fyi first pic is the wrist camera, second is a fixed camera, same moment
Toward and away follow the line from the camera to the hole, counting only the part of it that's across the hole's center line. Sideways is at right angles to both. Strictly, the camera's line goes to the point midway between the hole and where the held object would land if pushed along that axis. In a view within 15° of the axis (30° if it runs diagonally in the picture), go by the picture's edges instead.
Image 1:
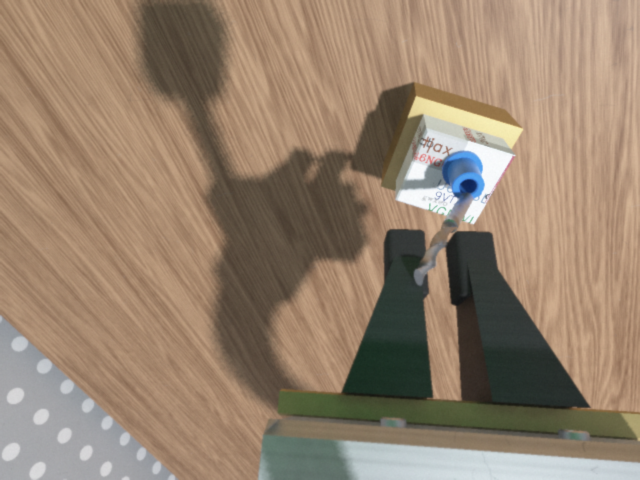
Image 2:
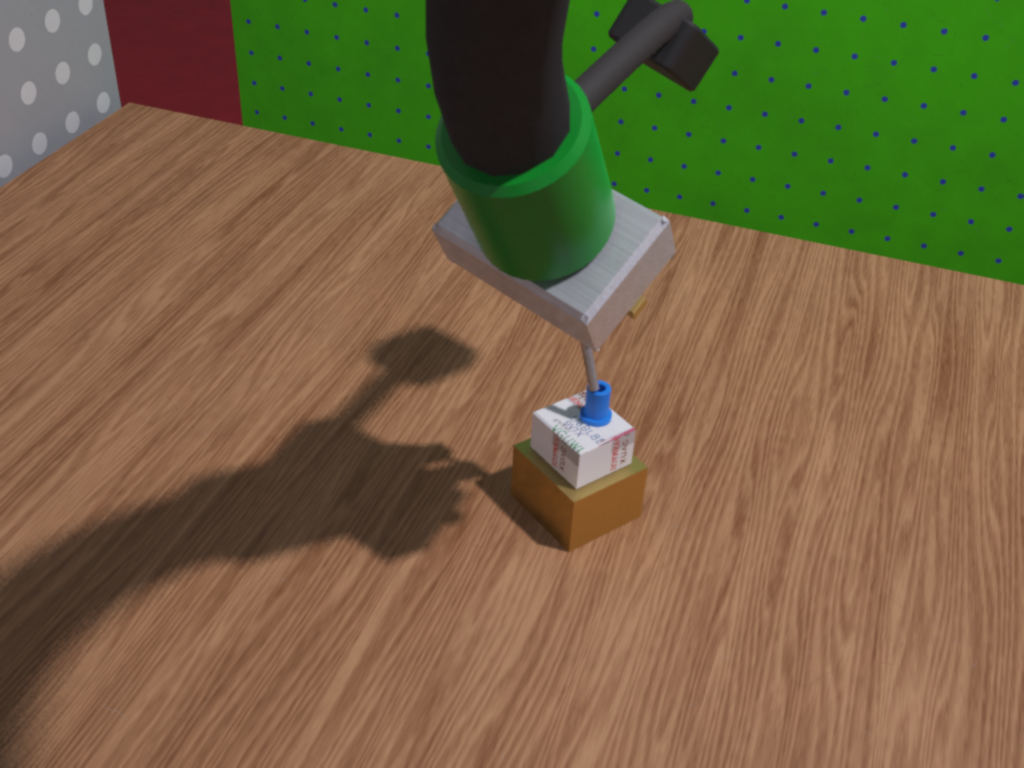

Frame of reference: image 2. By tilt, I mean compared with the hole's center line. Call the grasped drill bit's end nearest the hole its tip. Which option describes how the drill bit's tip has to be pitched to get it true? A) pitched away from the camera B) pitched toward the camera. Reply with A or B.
A

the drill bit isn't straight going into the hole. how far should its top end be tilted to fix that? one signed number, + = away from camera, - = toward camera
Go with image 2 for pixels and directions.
-14°

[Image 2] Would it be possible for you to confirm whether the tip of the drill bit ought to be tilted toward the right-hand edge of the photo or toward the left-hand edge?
It ought to be tilted toward the left-hand edge.

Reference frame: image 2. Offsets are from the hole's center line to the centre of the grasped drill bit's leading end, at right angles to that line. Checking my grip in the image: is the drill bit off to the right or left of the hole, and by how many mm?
Left, 2 mm

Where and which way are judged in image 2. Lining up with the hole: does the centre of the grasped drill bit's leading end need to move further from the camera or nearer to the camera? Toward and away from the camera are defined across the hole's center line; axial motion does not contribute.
Further

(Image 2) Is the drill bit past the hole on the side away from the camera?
No

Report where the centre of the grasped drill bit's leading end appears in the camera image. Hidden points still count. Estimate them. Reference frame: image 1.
[466, 198]

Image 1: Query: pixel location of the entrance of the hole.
[468, 187]

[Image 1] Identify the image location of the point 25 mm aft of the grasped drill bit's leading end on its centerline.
[450, 224]

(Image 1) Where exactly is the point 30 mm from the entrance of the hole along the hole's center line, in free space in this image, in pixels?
[482, 228]

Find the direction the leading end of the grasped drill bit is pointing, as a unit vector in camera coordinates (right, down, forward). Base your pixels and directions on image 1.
[0.52, -0.44, 0.73]

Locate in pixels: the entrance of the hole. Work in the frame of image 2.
[599, 387]

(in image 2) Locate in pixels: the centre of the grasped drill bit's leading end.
[594, 389]

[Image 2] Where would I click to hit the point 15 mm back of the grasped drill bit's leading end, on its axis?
[589, 361]

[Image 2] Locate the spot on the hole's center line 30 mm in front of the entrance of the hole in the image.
[604, 336]

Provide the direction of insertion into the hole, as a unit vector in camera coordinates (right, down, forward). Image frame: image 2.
[-0.04, 0.79, 0.61]

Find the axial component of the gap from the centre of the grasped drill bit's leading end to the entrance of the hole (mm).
1

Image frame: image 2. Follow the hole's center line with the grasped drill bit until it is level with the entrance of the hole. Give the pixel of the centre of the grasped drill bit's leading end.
[594, 391]

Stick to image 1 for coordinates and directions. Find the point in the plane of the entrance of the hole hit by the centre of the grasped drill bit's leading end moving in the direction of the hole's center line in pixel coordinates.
[466, 197]

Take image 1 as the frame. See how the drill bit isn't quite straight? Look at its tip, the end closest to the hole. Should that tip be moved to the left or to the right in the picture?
Left
